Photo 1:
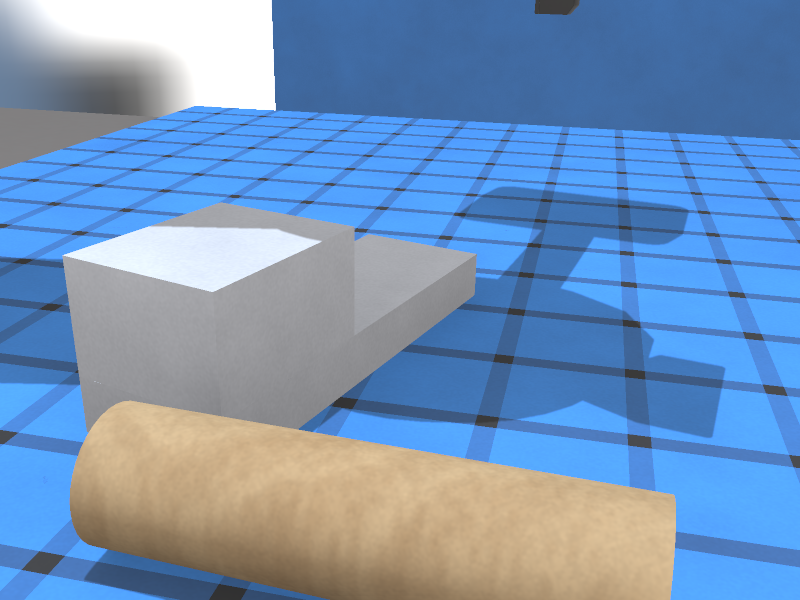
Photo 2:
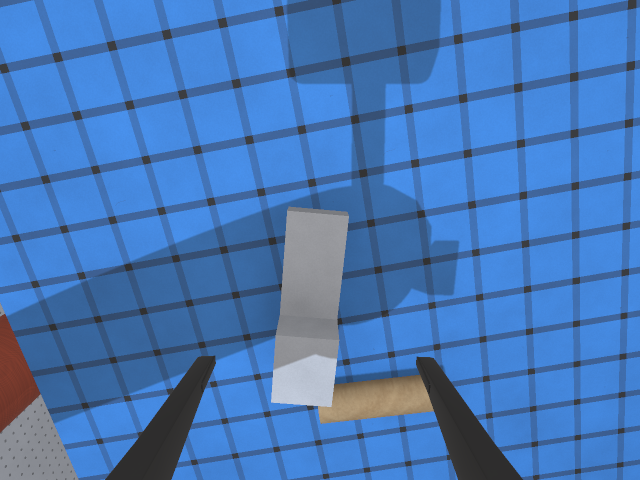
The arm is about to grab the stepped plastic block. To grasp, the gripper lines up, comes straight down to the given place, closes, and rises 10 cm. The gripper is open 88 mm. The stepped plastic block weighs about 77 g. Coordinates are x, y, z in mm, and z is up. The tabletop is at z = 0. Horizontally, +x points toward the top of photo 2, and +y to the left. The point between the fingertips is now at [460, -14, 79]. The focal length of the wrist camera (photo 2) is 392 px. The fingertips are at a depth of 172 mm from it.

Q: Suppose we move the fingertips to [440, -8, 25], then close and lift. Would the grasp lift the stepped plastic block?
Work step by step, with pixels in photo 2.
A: Open fingertips: [230, 337] and [380, 338]
Their height above the table: 25 mm
Way in: clear.
The fingers overlap it by 12 mm from their tips.
Width at the pads: 34 mm
Once gripped, the pads press on it about 5° from head-on.
Weight: about 77 g
Center of mass: [307, 324], 3 mm horizontally from the middle of where it's gripped
The pads can hold that.
Answer: Yes.
